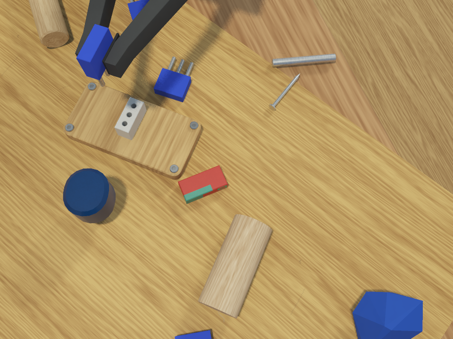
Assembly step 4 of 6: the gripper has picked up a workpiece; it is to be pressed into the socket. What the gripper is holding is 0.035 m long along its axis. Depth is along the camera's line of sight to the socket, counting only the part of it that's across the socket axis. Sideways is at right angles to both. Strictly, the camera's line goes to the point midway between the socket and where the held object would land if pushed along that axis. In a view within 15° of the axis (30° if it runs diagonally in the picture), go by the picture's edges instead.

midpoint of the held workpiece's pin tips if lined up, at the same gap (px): (113,76)
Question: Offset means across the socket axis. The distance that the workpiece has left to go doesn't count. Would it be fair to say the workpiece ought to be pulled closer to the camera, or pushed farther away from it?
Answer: pulled
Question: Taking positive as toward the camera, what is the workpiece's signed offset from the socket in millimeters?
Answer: -3 mm
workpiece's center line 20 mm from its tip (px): (99,57)
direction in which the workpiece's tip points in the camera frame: [0.04, 0.35, 0.94]
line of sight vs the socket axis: 26 degrees
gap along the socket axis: 0.059 m
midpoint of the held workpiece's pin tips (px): (108,74)
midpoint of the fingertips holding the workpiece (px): (98,65)
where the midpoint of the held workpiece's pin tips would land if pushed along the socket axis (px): (124,112)
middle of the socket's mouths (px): (129,114)
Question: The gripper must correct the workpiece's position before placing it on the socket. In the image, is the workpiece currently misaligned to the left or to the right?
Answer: To the left
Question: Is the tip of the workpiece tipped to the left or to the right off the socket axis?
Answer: right
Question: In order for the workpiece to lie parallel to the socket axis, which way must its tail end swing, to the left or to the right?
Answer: right
